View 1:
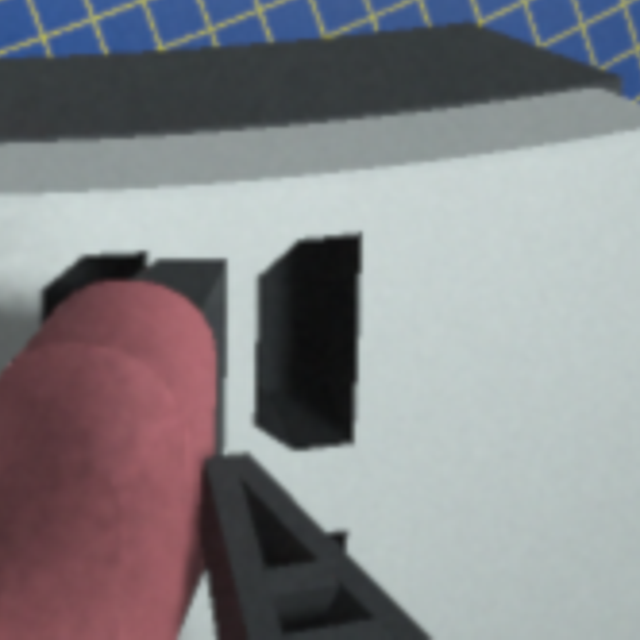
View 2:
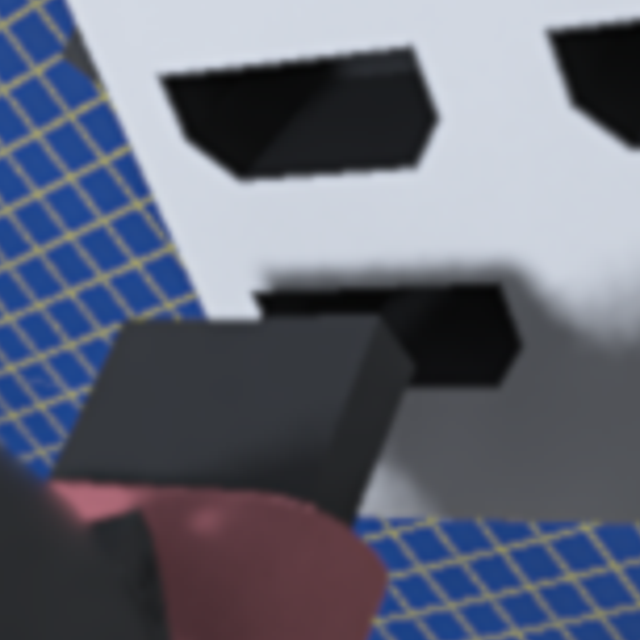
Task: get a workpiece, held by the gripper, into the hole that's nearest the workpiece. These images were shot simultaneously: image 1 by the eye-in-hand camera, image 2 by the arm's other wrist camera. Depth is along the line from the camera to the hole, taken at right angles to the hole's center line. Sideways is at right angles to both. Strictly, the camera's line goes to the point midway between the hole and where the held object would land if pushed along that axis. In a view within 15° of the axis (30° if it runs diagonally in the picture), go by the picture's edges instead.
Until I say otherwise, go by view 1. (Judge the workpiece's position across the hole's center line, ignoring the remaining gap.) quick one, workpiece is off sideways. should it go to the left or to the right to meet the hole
to the left
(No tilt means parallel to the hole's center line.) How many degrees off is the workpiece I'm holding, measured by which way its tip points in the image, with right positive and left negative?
16°
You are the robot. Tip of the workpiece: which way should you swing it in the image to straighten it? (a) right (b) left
b
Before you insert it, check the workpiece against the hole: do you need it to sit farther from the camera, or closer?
Farther
